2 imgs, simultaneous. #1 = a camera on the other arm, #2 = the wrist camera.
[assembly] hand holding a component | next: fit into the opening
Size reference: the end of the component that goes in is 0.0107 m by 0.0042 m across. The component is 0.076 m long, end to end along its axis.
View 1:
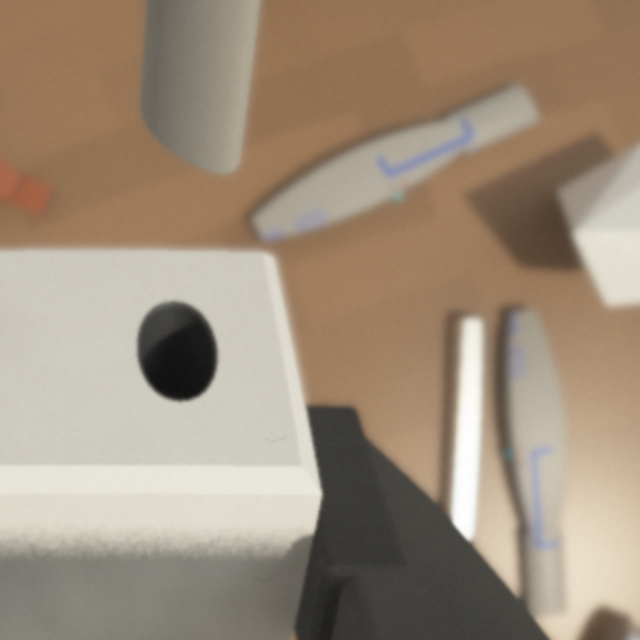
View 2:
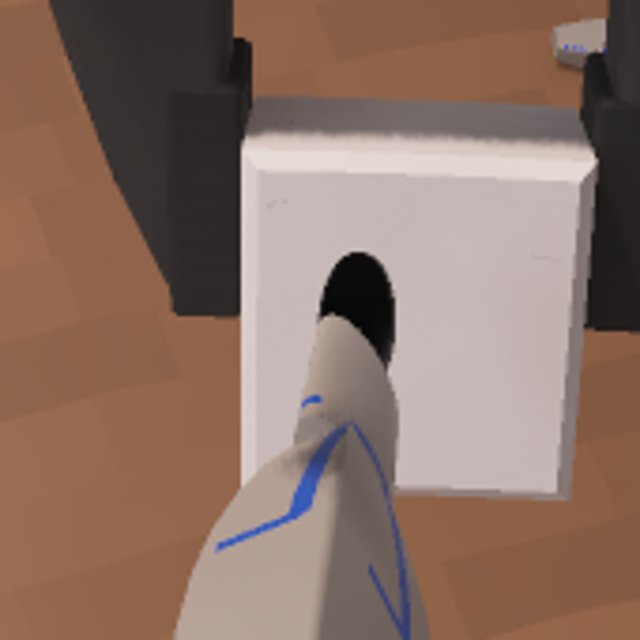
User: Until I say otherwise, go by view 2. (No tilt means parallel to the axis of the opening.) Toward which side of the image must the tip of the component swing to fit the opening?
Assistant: Left
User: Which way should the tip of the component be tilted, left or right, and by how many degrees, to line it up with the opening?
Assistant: Left, 2 degrees
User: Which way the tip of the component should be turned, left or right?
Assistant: It should be turned to the left.
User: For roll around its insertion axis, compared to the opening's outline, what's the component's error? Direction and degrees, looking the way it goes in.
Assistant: Counterclockwise 27°
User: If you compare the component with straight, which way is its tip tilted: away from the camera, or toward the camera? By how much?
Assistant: Away from the camera, 2 degrees
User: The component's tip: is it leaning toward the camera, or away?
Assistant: away
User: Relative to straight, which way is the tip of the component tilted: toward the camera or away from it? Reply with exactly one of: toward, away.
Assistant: away
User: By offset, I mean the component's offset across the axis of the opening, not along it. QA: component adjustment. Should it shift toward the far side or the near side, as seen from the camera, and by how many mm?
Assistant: Far side, 2.9 mm
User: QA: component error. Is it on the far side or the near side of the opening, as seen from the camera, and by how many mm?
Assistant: Near side, 2.9 mm
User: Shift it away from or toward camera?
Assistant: Away
